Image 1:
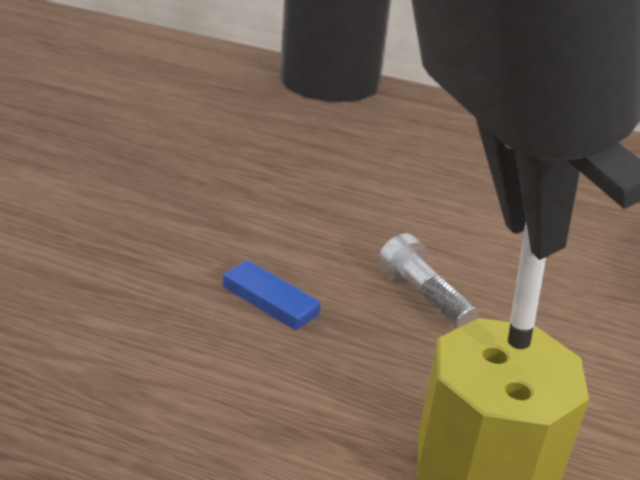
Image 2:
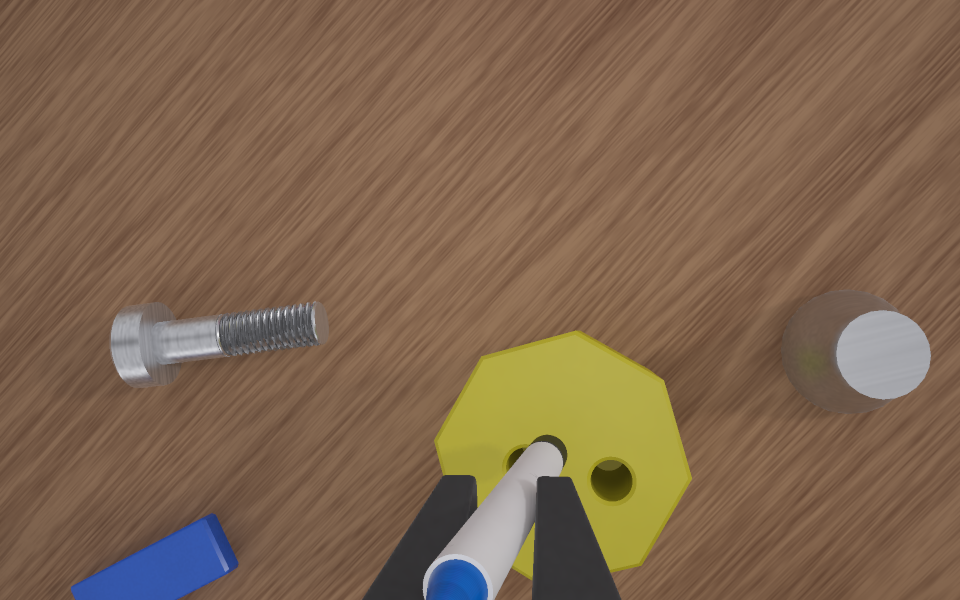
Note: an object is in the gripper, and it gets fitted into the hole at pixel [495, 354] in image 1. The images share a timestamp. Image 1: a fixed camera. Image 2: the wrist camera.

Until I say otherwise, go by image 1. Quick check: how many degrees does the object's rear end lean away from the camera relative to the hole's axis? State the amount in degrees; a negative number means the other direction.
1

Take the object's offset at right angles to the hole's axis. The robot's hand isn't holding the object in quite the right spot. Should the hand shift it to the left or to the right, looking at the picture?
It should shift it to the left.

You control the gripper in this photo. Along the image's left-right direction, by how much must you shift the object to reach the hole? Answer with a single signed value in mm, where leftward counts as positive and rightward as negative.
+6.7 mm

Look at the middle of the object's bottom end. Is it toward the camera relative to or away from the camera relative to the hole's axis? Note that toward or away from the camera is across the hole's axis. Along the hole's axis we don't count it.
Toward

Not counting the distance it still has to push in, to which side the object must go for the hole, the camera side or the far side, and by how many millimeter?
To the far side, 0.8 mm.

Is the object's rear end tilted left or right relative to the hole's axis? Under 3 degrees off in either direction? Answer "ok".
Left

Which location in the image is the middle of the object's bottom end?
(518,344)

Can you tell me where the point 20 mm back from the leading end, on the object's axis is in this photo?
(526,295)

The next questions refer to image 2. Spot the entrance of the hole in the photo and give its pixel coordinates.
(526,468)

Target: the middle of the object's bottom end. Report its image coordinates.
(548,453)

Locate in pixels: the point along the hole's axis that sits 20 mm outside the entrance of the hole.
(517,486)

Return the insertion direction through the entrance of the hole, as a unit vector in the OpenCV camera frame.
[0.14, 0.03, 0.99]

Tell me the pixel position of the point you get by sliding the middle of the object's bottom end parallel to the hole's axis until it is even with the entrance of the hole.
(550,447)

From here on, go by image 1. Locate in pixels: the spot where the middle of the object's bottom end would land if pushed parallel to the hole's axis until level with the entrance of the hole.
(514,361)

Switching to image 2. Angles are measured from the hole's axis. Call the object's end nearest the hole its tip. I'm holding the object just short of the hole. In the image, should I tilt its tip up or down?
Down

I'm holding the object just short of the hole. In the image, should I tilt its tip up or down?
Down

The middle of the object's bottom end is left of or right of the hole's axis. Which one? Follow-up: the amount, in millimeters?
5.1 mm right
